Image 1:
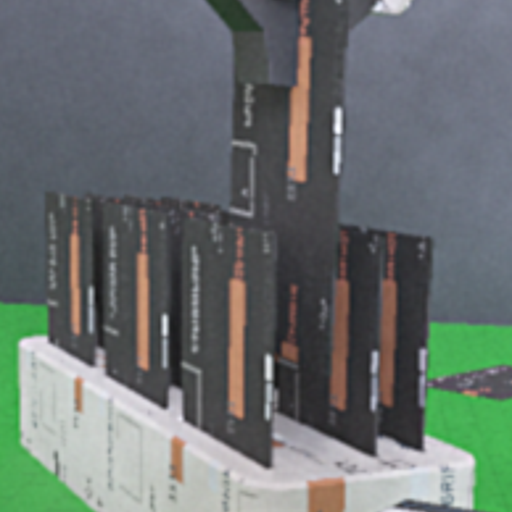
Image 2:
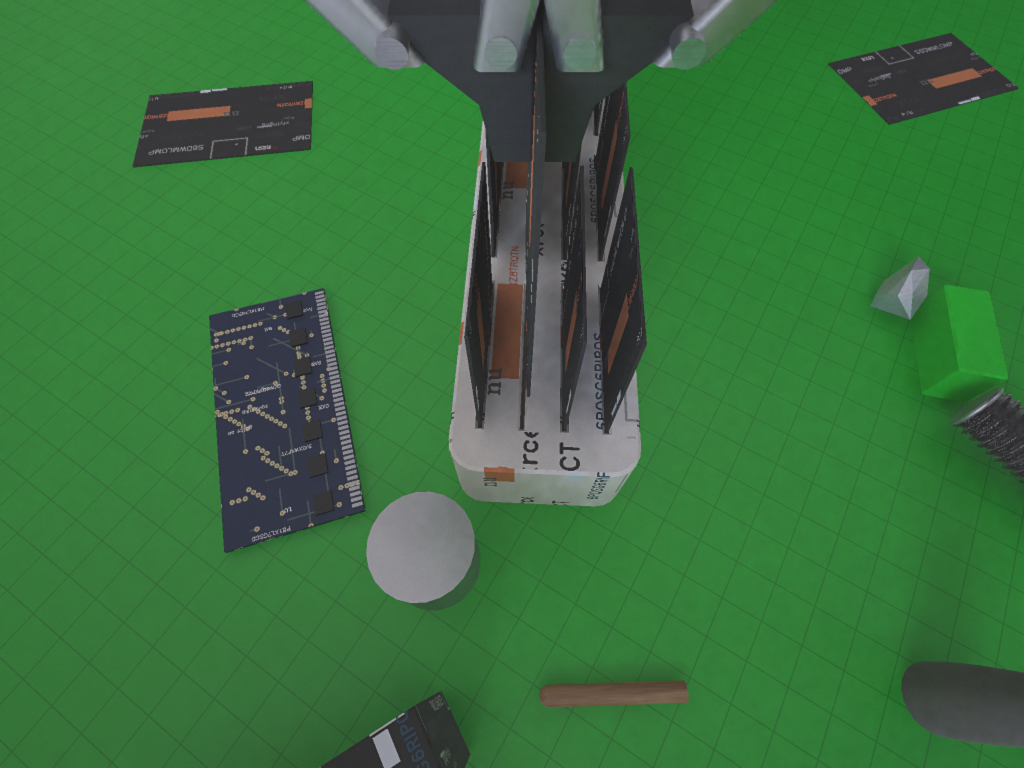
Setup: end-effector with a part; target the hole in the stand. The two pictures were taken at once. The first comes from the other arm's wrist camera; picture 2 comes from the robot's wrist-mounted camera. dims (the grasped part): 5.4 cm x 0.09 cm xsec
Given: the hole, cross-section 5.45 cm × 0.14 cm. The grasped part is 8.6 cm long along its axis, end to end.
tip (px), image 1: (275, 352)
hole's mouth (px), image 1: (275, 436)
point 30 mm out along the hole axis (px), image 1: (277, 316)
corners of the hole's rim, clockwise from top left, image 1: (231, 415), (236, 415), (325, 461), (320, 461)
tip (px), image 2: (527, 311)
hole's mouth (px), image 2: (525, 350)
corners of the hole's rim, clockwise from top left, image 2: (525, 285), (529, 285), (524, 425), (519, 425)
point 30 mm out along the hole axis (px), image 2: (527, 296)
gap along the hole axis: 21 mm
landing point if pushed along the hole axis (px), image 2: (526, 347)
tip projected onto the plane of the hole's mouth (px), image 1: (274, 435)

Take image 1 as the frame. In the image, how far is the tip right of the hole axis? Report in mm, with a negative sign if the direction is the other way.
0

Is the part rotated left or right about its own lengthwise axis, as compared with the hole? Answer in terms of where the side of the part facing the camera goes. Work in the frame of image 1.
right

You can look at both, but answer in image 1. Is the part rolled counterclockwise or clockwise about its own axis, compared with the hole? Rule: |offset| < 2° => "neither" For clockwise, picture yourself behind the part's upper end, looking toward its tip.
counterclockwise

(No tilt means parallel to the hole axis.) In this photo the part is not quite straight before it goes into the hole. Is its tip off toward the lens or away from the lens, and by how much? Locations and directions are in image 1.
Away from the lens, 3°

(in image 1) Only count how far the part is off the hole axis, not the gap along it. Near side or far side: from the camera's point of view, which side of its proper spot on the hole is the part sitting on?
Far side

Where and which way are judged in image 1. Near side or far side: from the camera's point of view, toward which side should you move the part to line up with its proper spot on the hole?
Near side

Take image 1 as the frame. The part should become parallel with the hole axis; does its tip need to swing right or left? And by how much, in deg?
right, 1°
